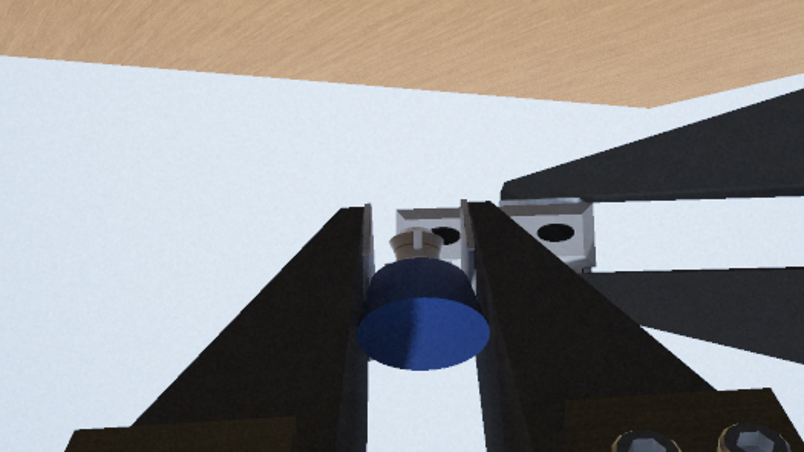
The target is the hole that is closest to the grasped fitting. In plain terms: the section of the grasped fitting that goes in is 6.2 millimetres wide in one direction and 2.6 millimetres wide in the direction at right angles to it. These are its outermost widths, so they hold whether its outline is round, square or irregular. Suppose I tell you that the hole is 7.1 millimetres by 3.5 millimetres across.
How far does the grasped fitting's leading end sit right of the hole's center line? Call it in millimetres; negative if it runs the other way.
-3
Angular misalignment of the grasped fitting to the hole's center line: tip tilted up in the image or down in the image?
up
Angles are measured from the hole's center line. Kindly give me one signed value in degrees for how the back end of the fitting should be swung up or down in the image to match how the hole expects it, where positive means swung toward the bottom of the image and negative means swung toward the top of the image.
-14°
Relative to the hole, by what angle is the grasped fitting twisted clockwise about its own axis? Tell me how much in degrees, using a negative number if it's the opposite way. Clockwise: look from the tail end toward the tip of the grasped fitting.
2
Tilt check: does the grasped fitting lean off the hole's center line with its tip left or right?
left
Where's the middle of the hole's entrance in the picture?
(442, 236)
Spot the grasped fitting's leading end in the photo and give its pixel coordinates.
(415, 233)
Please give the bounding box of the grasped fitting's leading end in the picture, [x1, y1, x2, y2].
[398, 226, 432, 240]
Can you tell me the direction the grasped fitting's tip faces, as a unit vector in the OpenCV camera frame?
[-0.07, -0.07, 0.99]
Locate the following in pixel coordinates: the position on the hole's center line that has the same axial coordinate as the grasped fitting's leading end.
(433, 234)
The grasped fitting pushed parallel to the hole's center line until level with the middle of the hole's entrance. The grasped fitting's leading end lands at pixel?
(425, 235)
